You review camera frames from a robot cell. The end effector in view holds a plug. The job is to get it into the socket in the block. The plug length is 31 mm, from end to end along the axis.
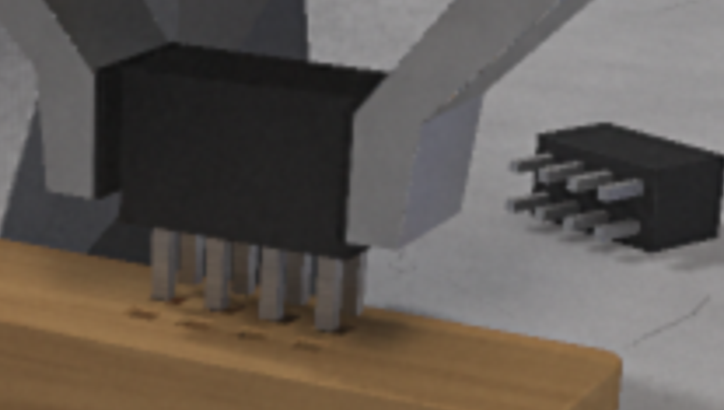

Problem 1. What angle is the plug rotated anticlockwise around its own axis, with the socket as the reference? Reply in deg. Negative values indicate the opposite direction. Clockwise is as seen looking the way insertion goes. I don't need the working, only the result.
0.0
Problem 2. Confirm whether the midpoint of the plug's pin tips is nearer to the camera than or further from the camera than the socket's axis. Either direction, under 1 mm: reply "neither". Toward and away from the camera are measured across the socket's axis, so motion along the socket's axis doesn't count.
Further
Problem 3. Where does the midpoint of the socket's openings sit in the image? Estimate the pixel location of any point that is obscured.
(237, 320)
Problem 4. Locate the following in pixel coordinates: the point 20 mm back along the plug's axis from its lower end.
(263, 156)
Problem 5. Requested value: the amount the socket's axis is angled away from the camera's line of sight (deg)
72.2
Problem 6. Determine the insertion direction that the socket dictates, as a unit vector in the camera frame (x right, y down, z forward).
[-0.03, 0.92, 0.39]
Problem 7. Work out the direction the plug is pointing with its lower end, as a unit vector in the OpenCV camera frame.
[-0.03, 0.92, 0.39]
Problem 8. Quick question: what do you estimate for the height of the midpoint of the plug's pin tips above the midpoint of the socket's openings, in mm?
1
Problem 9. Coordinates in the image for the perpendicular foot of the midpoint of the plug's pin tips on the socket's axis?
(238, 310)
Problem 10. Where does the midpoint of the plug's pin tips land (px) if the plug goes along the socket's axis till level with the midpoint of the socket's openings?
(256, 313)
